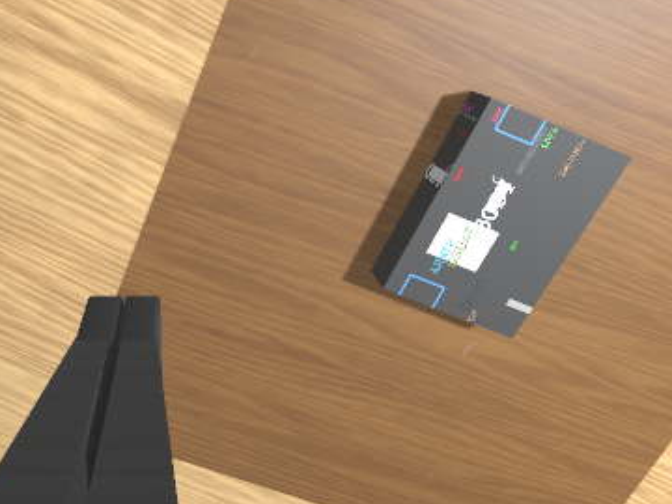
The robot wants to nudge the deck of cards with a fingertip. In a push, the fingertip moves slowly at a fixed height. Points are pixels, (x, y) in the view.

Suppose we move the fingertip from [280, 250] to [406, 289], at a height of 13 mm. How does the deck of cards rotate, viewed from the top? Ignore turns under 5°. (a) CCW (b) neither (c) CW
a
